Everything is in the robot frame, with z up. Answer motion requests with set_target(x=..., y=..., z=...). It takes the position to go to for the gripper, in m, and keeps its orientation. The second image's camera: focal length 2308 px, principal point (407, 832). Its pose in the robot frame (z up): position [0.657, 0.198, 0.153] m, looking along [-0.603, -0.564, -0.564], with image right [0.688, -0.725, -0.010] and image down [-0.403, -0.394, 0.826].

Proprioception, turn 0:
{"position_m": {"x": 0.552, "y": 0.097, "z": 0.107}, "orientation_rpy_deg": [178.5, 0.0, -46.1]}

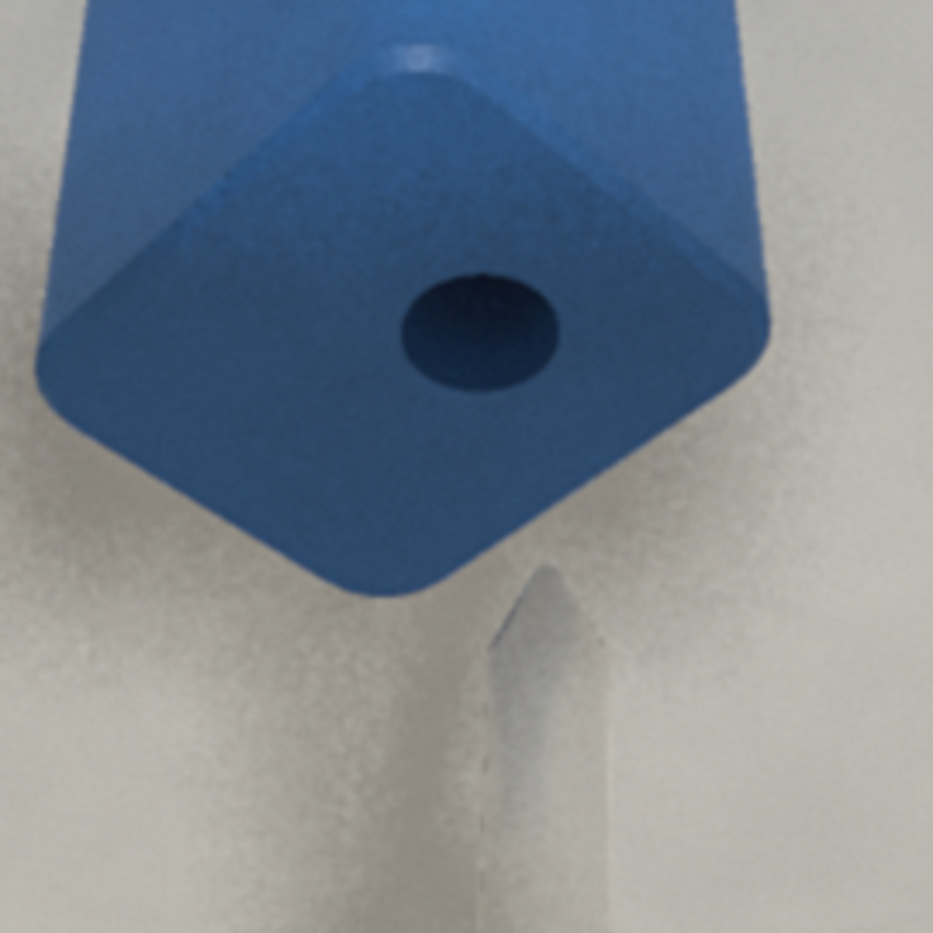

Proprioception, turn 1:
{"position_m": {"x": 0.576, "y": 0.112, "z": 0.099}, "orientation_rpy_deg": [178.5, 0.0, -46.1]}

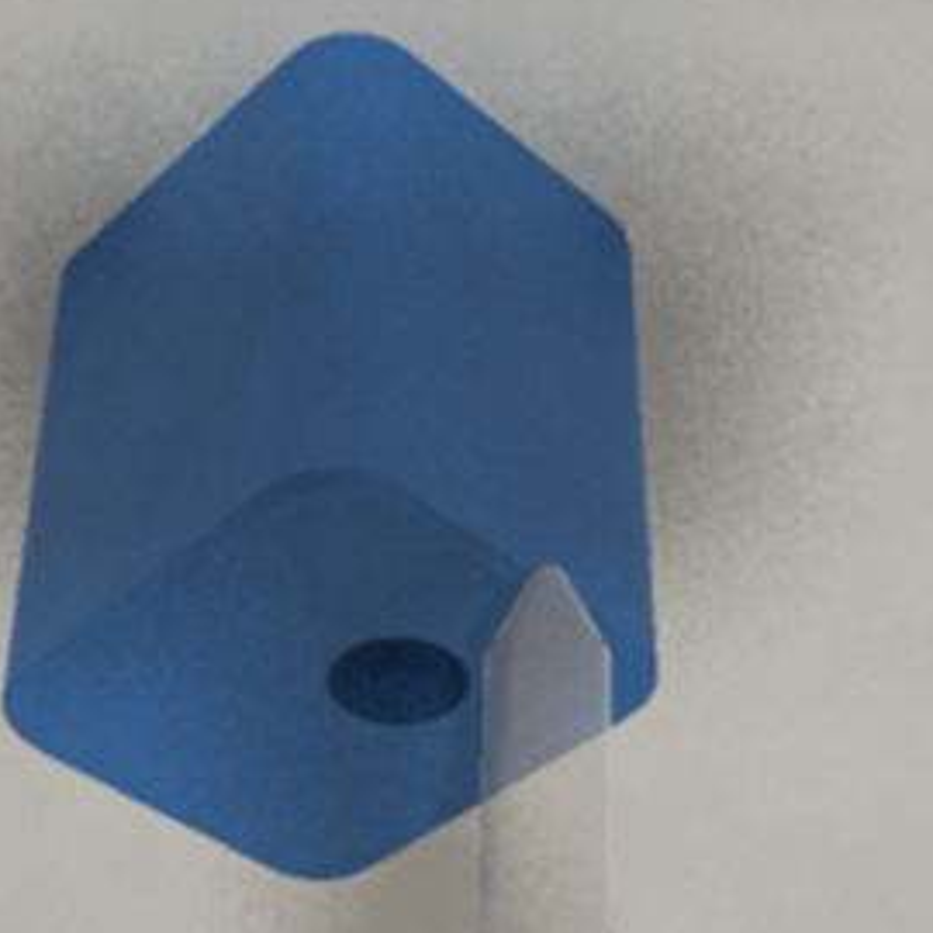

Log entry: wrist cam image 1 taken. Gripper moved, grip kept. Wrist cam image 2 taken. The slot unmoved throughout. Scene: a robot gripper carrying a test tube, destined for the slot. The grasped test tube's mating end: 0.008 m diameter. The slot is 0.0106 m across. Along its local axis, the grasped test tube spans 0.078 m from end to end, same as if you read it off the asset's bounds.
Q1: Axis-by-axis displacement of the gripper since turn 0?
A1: {"x": 0.024, "y": 0.015, "z": -0.008}
